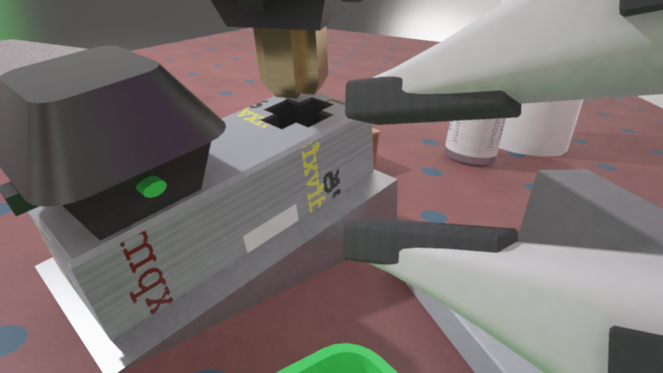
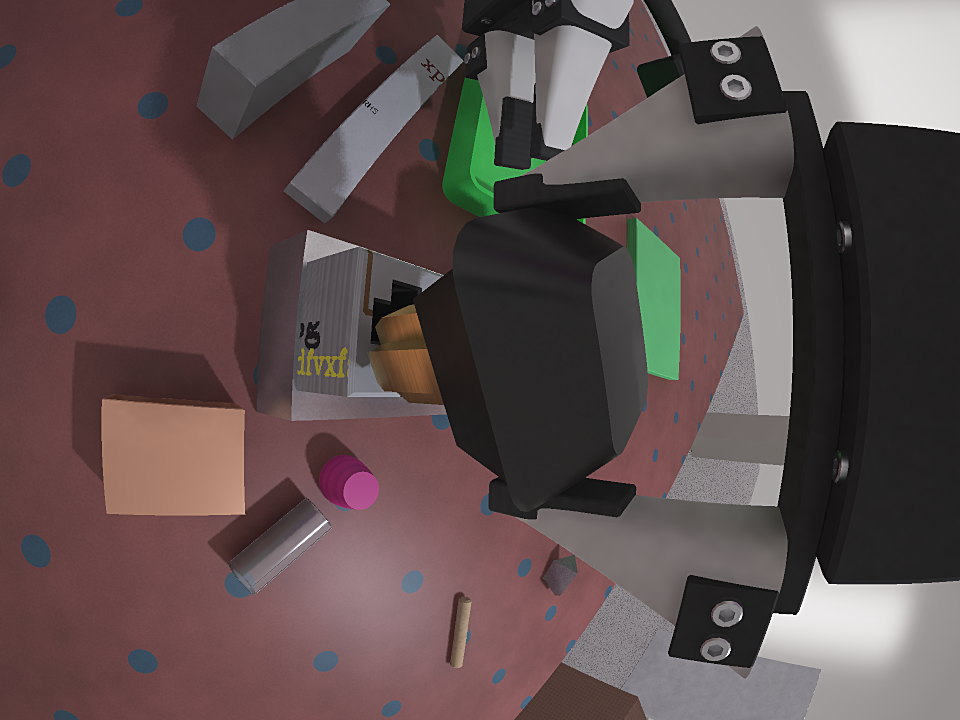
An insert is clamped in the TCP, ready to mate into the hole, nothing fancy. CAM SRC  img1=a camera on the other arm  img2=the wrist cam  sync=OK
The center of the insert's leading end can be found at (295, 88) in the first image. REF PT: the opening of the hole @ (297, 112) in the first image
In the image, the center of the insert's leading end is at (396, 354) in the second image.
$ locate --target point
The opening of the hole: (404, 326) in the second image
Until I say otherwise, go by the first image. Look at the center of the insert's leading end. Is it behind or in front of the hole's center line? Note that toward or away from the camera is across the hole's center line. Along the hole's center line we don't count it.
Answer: behind
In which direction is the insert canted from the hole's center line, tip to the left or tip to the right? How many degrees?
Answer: left, 2°
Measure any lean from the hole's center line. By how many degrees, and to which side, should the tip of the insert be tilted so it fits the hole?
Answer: 2° to the right
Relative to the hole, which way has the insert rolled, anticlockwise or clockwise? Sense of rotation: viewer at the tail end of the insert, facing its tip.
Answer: anticlockwise
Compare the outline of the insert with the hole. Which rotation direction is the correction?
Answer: Clockwise
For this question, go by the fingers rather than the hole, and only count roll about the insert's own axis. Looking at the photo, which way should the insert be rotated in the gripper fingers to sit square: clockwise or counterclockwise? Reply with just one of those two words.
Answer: clockwise
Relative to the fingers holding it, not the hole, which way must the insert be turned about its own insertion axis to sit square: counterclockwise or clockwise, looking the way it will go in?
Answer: Clockwise
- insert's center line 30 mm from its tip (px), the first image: (288, 7)
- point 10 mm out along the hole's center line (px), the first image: (294, 86)
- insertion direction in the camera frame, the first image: [0.08, 0.83, 0.55]
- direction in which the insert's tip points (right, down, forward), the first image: [0.04, 0.83, 0.55]
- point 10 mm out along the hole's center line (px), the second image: (430, 324)
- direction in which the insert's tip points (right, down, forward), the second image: [-0.81, 0.02, 0.58]
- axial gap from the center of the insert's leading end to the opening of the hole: 4.8 mm
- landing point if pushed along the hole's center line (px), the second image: (384, 354)
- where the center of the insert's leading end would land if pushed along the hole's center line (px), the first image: (297, 100)
